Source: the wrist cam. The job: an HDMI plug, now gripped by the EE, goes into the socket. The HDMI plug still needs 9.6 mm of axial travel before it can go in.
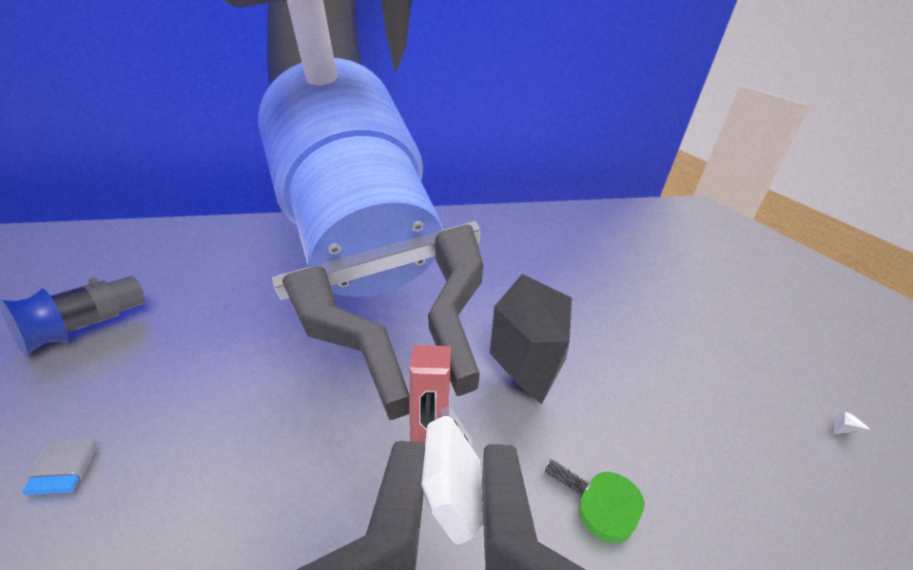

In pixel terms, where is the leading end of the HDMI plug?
x=454, y=425
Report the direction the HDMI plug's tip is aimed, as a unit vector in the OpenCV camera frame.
[0.01, -0.35, 0.94]
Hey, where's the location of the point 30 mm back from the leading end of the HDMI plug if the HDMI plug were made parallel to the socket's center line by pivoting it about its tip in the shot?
x=451, y=500
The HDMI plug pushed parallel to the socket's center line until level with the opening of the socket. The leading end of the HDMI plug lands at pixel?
x=455, y=406
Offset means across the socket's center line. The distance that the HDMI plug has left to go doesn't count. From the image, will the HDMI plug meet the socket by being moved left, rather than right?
Yes
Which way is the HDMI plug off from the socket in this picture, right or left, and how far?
Right, 8.7 mm
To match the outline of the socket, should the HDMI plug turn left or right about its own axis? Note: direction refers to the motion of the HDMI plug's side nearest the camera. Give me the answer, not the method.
Right
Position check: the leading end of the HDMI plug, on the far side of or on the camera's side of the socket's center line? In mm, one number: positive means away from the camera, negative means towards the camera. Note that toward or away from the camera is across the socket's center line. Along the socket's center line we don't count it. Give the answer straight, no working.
-2.3
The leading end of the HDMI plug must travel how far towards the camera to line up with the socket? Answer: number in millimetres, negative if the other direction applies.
-2.3
